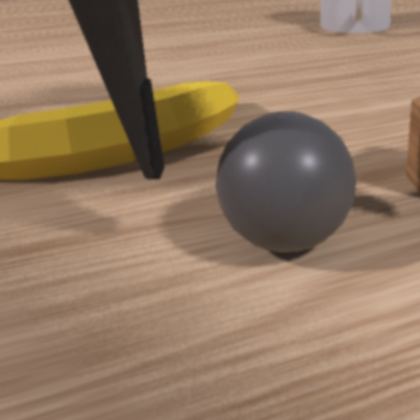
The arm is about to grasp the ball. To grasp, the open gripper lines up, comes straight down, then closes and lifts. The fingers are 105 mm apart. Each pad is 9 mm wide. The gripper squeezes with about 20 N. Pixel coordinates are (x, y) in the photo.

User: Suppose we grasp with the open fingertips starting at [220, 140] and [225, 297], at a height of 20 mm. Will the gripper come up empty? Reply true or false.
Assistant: true
